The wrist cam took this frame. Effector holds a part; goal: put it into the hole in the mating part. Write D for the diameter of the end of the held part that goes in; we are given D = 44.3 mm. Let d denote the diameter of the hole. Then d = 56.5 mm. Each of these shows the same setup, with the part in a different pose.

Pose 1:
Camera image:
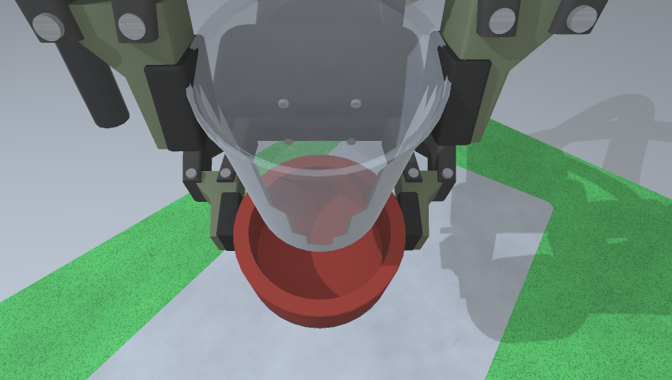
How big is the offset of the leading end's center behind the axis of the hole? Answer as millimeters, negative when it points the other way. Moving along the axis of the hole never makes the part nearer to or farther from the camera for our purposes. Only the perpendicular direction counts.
4.8
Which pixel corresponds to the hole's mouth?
(319, 227)
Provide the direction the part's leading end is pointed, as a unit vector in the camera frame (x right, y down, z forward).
[0.00, 0.45, 0.89]

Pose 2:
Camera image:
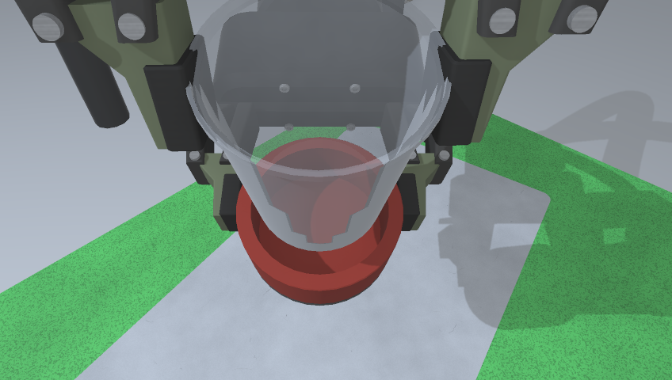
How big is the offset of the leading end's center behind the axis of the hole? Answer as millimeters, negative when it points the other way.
-4.5
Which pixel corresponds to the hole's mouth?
(319, 206)
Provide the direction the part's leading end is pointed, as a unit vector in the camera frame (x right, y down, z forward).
[-0.01, 0.45, 0.89]

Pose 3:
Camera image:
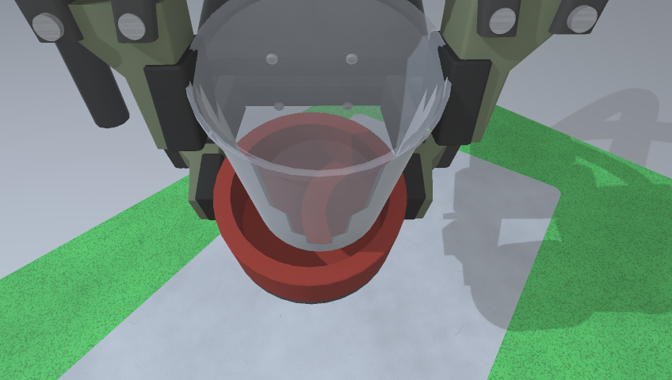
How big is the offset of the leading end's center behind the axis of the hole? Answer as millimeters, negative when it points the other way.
-1.2
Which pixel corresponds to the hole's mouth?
(310, 189)
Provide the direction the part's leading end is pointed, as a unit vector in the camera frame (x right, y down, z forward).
[-0.01, 0.45, 0.89]

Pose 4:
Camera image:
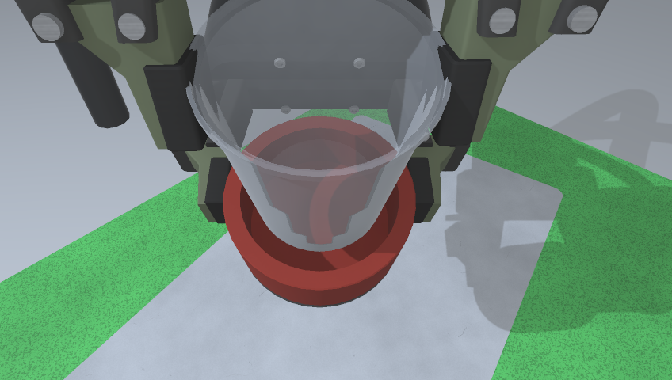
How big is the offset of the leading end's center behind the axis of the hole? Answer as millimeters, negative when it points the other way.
0.0
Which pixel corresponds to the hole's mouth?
(319, 193)
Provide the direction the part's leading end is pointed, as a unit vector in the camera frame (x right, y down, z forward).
[-0.01, 0.45, 0.89]

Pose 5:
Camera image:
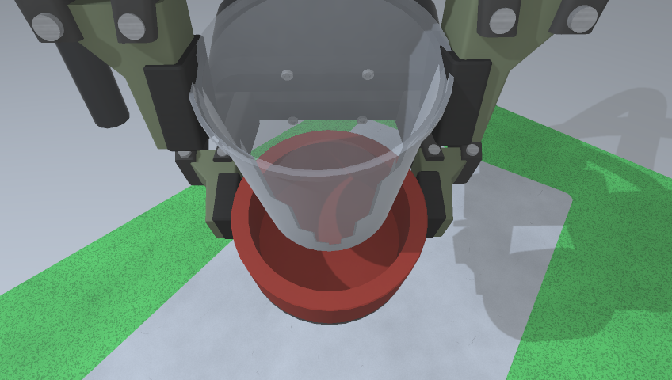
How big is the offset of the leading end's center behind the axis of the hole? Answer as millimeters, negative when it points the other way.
6.5
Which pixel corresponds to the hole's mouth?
(329, 210)
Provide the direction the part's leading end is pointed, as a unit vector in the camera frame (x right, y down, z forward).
[0.04, 0.45, 0.89]

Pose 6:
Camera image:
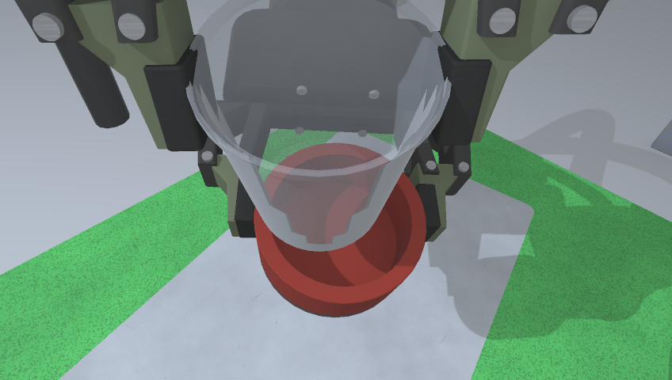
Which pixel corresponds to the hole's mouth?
(341, 215)
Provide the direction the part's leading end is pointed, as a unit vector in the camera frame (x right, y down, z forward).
[-0.01, 0.45, 0.89]

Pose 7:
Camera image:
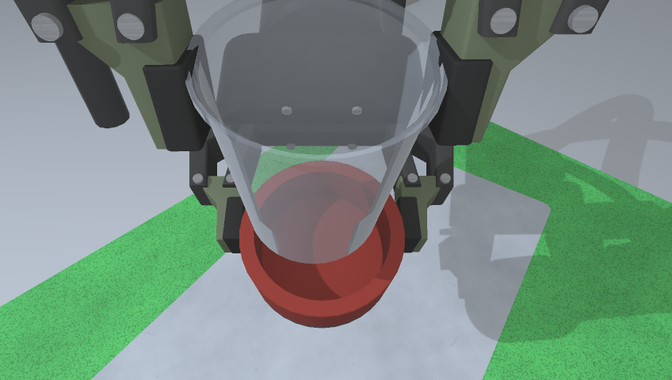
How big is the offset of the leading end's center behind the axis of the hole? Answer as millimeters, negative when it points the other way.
-0.9
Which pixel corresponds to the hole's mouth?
(322, 231)
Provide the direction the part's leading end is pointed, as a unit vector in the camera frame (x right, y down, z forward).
[-0.04, 0.55, 0.84]

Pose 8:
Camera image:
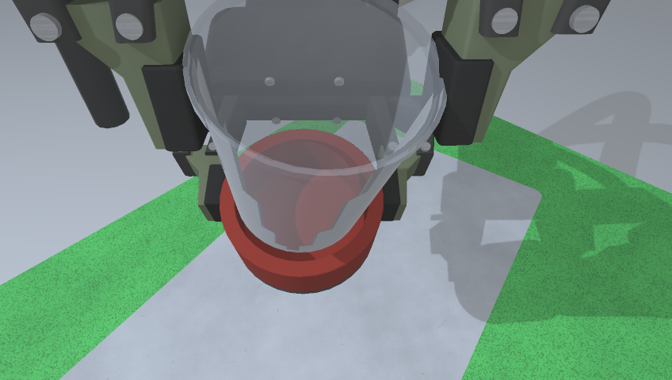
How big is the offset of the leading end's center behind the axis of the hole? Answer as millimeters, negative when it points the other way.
-10.5
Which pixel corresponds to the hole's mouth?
(301, 195)
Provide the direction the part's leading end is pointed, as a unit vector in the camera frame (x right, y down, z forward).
[-0.12, 0.45, 0.88]
